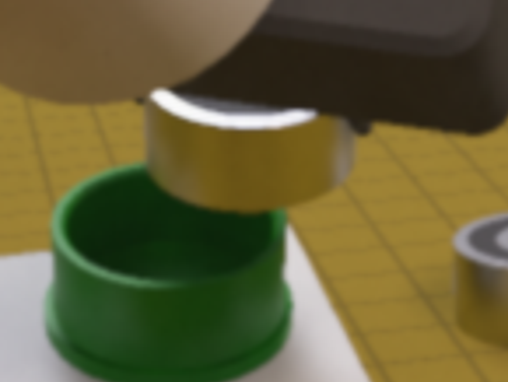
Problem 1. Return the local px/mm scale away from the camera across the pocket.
2.4
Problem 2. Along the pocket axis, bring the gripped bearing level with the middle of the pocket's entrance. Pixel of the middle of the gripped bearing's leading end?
[248, 233]
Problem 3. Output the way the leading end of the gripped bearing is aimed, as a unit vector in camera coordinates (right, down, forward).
[-0.05, 0.89, 0.46]
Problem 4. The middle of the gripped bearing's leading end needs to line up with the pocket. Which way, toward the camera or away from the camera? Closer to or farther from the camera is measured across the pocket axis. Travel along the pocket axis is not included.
away
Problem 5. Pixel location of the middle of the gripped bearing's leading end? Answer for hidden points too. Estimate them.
[250, 156]
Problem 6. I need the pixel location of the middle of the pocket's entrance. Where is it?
[170, 221]
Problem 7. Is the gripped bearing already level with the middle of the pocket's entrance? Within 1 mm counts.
no
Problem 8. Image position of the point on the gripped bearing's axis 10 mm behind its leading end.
[250, 115]
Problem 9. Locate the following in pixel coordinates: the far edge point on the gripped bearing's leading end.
[250, 105]
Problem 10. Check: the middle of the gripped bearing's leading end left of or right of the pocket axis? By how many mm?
right, 17 mm
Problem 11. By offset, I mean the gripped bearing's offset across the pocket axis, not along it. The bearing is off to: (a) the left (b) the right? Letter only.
b
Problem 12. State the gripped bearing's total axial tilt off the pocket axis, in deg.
1°
